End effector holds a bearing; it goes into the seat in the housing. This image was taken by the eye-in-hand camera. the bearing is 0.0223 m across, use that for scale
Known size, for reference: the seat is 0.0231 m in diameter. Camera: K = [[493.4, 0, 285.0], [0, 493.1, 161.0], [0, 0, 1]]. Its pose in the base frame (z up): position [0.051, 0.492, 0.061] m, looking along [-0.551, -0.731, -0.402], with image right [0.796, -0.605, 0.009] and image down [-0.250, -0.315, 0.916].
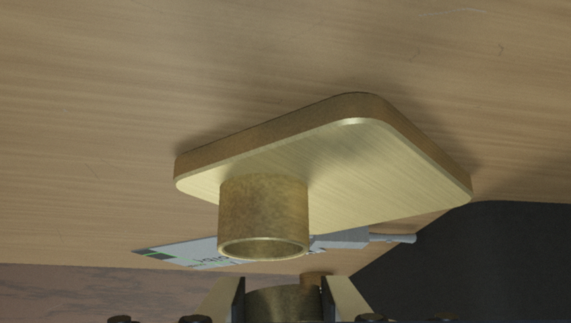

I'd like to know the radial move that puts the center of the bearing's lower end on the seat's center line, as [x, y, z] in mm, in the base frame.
[-1.9, 6.1, 0.0]

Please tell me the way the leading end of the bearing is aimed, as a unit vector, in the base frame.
[-0.09, 0.06, -0.99]

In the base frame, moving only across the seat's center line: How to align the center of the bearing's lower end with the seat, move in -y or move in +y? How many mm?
+y, 6.1 mm

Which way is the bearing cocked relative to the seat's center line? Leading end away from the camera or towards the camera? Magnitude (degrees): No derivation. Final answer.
away, 1 degree

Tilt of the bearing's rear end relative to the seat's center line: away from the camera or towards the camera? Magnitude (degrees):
towards, 1 degree

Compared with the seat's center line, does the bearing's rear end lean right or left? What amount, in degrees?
right, 6 degrees

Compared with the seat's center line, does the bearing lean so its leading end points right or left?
left
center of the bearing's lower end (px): [281, 292]
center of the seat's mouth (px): [263, 251]
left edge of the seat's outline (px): [223, 251]
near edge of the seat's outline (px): [262, 240]
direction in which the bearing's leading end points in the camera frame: [-0.11, -0.91, 0.41]
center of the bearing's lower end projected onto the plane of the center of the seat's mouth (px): [281, 253]
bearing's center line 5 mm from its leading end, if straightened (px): [281, 310]
